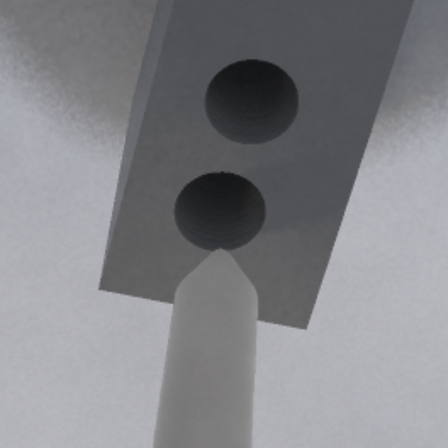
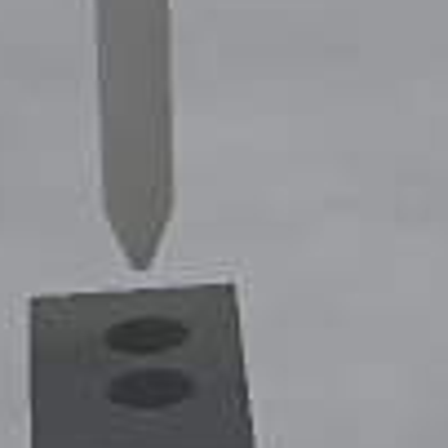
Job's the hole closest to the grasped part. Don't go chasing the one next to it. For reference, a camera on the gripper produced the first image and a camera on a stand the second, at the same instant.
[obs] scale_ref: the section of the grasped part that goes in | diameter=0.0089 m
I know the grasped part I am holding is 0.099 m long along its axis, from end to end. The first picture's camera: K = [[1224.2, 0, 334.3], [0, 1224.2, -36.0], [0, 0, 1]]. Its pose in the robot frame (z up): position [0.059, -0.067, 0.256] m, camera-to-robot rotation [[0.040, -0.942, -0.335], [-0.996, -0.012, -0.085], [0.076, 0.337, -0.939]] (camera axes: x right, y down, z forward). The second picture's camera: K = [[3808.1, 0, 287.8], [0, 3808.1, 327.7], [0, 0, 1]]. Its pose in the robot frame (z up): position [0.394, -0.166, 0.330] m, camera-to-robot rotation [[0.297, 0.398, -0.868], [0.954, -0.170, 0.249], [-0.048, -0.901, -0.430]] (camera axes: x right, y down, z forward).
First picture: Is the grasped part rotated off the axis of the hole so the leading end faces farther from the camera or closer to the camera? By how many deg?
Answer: Closer, 2 deg
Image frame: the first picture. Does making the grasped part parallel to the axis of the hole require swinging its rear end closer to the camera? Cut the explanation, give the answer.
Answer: Yes
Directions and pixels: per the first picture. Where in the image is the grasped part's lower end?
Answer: (220, 257)
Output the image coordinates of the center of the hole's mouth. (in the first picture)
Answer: (220, 212)
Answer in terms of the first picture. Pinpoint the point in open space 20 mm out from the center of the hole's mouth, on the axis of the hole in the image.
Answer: (217, 314)
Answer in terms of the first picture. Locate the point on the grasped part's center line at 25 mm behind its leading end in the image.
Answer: (205, 416)
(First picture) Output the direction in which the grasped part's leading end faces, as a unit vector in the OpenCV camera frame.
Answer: [-0.03, -0.37, 0.93]
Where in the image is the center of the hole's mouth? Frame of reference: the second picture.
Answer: (147, 335)
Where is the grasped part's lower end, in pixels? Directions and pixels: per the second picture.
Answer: (140, 267)
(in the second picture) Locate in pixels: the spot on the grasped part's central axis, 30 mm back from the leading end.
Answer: (133, 33)
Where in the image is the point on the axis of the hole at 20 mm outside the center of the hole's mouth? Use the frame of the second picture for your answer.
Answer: (136, 186)
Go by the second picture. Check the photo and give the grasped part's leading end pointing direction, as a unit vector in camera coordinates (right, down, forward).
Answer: [0.01, 0.92, 0.39]
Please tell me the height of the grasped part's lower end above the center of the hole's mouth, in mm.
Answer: 9.1 mm
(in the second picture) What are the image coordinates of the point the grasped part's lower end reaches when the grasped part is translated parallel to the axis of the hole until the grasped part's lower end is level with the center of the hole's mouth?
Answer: (145, 334)
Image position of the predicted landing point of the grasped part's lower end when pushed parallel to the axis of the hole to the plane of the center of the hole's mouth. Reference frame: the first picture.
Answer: (221, 213)
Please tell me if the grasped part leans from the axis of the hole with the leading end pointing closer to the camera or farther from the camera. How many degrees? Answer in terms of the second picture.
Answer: Closer, 3 deg
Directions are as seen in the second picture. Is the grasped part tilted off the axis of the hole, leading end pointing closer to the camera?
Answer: Yes
